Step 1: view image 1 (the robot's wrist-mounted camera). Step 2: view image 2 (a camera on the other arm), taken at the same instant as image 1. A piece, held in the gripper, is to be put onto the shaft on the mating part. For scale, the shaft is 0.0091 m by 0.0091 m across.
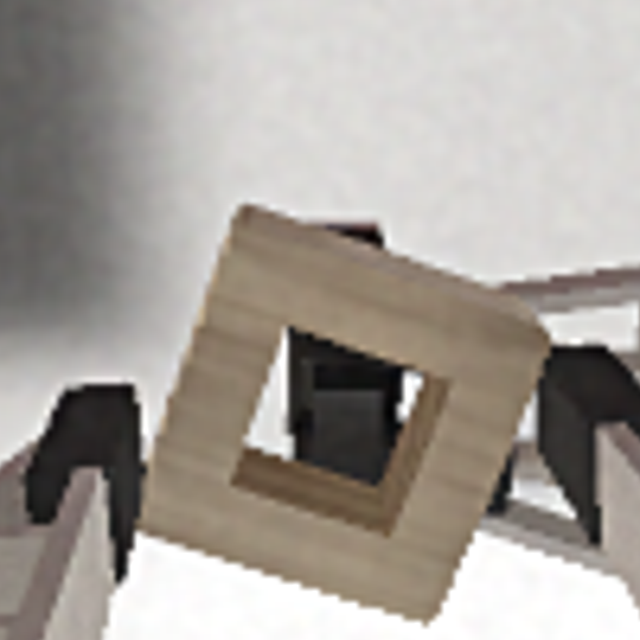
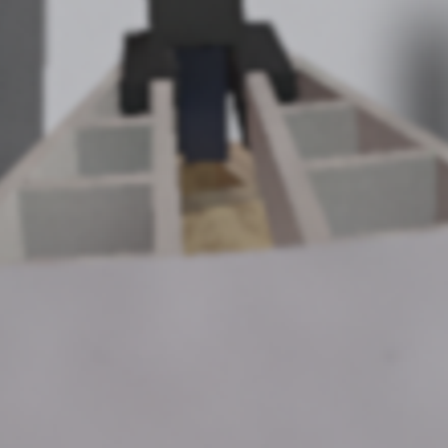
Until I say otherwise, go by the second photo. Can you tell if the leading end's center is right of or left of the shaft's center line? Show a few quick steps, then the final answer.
Leading end at (179, 178), shaft at (206, 155)
Gap along the axis ≈ 5.1 mm
Pushed straight on, it lands at (178, 153)
Its miss has a component of 28.3 px left
Scale that way ≈ 5.32 px/mm
Offset = 28.3 / 5.32 = 5.3 mm
Answer: left
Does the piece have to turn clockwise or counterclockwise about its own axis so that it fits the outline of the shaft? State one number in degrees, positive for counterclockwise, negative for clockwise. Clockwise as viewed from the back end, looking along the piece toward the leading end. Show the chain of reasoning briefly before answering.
Across its leading end, its midline runs from (77, 193) to (277, 162)
Matched to the shaft, that would run from (77, 182) to (284, 172)
So it's rolled about 19° clockwise
Answer: 19
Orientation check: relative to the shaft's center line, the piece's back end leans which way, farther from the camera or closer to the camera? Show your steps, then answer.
Leading end at (179, 178)
10 mm back along its center line: (183, 226)
If it were straight, that would be at (182, 226)
The difference has a component of 1.0 px closer to the camera
At about 2.02 px/mm, that's 1.0 / 2.02 = 0.5 mm
Its back end leans asin(0.5 / 10) = 3° that way, so its leading end points farther from the camera
Answer: closer
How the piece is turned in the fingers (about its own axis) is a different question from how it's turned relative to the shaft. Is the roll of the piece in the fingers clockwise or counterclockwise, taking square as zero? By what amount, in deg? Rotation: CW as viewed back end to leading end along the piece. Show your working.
Across its leading end, its midline runs from (77, 193) to (277, 162)
Square in the fingers, that would run from (79, 179) to (284, 175)
So it's rolled about 24° clockwise
Answer: 24 degrees clockwise
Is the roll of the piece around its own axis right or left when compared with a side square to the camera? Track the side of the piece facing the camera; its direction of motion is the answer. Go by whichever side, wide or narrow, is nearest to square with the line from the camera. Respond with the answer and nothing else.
right
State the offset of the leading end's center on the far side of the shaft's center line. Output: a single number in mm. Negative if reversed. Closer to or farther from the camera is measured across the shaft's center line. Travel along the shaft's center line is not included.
2.3
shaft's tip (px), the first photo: (346, 422)
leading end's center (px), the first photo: (332, 392)
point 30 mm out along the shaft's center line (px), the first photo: (349, 494)
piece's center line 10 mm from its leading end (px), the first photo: (337, 414)
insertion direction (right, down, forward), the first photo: [0.11, -0.14, 0.98]
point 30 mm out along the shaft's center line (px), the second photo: (213, 296)
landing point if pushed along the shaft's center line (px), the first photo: (332, 382)
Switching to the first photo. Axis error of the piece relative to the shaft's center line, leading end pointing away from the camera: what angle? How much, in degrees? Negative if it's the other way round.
-1
